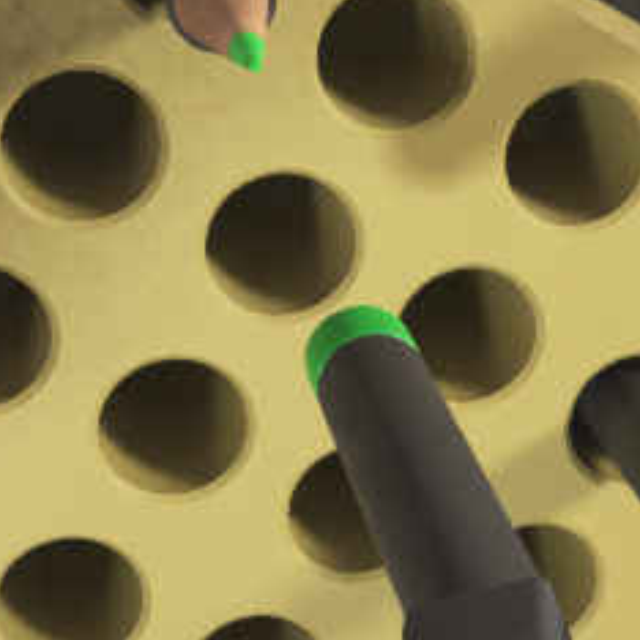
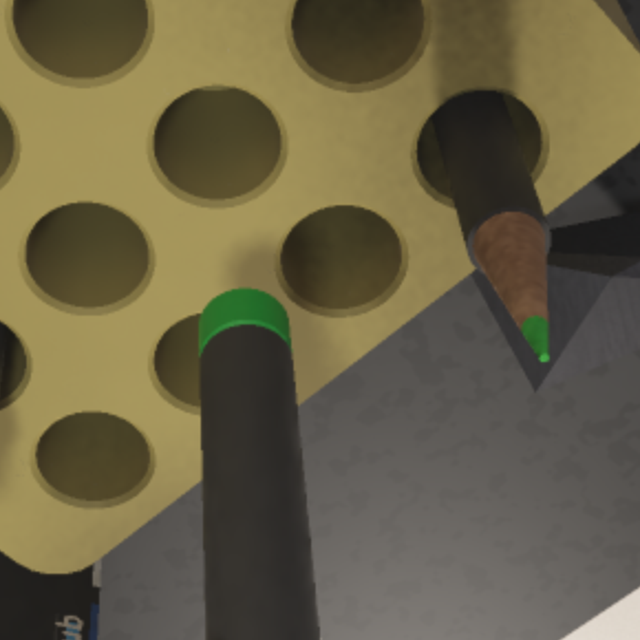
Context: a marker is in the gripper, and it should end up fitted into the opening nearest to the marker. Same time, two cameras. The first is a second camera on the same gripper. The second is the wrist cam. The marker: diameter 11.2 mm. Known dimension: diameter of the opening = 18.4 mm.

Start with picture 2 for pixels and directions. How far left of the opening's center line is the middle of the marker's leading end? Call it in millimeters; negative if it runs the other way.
-2.2
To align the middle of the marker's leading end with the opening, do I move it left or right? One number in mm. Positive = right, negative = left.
-2.2
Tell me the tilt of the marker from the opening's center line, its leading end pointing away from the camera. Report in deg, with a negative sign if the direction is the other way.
0
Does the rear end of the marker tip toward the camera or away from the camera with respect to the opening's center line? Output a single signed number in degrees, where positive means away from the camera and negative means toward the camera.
0
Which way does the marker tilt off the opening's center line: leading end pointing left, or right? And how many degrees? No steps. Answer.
0 degrees
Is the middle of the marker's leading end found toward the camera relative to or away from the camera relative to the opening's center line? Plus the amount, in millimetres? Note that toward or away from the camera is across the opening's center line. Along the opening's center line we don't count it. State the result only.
Away, 2.7 mm
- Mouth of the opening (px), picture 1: x=282, y=247
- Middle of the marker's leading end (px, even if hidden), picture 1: x=357, y=352
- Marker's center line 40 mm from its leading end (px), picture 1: x=439, y=527
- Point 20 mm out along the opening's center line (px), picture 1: x=308, y=306
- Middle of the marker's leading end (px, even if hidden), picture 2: x=243, y=321
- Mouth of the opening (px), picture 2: x=217, y=146
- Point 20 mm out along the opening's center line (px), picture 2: x=220, y=217
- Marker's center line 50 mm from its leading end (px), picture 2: x=260, y=598
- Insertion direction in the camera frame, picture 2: [-0.06, -0.58, 0.81]
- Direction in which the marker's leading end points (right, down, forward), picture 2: [-0.06, -0.58, 0.81]
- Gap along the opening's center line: 41.3 mm
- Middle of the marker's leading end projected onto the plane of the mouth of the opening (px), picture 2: x=234, y=162
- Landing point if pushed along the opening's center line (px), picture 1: x=297, y=223
